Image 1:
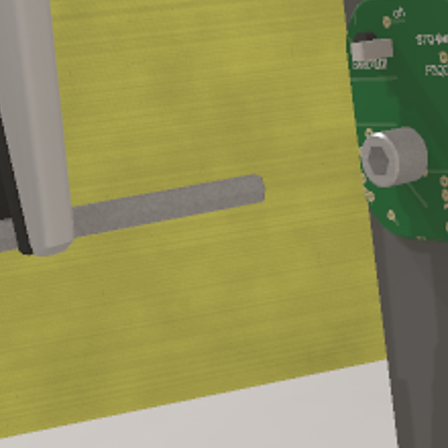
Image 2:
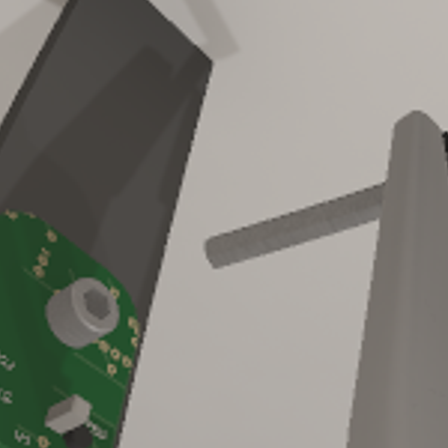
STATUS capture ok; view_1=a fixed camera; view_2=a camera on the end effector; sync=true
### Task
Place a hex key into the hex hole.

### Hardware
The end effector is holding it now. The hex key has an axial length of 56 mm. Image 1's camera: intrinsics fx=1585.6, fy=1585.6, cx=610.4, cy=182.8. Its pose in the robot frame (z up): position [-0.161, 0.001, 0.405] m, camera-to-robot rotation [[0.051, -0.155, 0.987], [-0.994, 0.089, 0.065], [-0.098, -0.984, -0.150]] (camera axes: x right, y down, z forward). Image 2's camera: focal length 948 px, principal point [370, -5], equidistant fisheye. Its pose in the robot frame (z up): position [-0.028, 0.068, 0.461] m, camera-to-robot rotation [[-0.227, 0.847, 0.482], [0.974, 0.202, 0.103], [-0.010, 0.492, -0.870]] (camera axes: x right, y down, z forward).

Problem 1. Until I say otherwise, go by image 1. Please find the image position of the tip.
[260, 187]
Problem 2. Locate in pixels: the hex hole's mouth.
[378, 160]
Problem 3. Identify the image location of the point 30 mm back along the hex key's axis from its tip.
[50, 226]
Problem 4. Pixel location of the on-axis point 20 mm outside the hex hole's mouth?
[274, 184]
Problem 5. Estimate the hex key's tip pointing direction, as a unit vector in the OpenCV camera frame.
[0.83, -0.17, 0.54]
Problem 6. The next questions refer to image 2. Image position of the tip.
[211, 253]
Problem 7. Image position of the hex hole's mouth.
[97, 303]
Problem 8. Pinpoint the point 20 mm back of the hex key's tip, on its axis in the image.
[352, 210]
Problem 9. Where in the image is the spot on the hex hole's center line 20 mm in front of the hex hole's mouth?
[193, 244]
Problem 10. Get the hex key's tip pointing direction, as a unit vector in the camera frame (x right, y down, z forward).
[-0.92, 0.35, 0.20]
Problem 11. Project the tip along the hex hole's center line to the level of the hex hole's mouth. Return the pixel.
[113, 312]
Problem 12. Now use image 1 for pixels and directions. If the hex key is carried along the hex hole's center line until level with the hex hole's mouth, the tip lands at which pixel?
[365, 164]
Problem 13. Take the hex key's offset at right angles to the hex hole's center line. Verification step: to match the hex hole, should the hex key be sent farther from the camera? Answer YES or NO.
NO
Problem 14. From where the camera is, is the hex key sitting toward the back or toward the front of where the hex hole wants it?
back
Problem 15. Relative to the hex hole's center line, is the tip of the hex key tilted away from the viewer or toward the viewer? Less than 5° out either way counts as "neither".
toward
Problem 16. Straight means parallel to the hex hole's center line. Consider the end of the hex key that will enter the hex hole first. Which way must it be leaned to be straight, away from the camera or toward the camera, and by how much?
Away from the camera, 16.1°
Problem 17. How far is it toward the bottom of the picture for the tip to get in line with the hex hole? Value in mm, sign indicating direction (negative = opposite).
0
